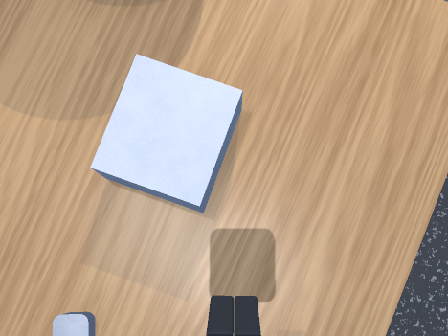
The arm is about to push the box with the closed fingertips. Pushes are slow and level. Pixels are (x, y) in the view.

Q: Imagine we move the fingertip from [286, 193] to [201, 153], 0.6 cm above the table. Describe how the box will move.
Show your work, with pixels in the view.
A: In the view, it goes mostly left.
The center of mass is at [171, 136]. Projected to the push's height, it's at [173, 141].
The push's line passes through the center of mass.
Pushing left, through the center of mass, slides it with almost no turn.
Answer: It slides along with almost no turn.
